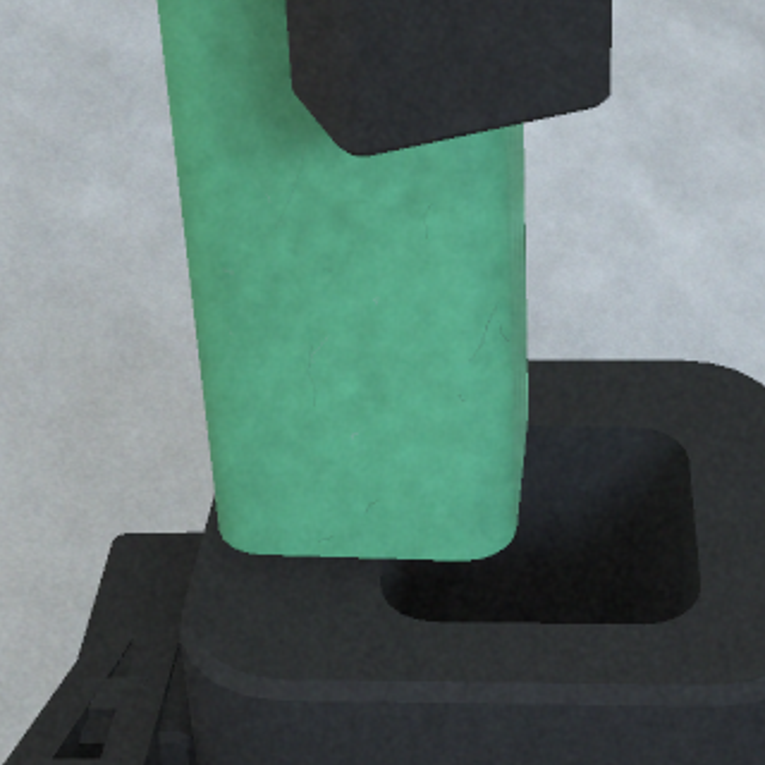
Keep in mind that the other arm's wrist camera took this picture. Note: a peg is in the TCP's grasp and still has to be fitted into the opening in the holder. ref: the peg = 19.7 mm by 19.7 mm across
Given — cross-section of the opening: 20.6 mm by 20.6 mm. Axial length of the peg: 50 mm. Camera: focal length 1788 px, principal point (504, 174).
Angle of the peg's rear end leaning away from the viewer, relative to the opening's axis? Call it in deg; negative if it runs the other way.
1
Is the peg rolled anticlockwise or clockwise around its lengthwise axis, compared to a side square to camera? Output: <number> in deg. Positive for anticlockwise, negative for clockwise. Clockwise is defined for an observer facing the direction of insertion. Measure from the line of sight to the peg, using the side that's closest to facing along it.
-10
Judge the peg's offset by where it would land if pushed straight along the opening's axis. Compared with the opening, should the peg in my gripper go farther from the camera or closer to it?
It should go closer to the camera.
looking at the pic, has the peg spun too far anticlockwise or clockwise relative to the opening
clockwise
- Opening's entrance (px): (541, 517)
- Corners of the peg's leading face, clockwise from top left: (266, 380), (531, 386), (513, 562), (208, 552)
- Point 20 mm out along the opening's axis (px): (540, 262)
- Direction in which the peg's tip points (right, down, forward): [0.02, 0.89, 0.46]
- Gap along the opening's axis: 1.2 mm
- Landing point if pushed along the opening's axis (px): (381, 478)
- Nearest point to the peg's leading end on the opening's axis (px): (541, 503)
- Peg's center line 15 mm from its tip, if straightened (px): (369, 279)
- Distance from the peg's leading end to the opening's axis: 11.9 mm
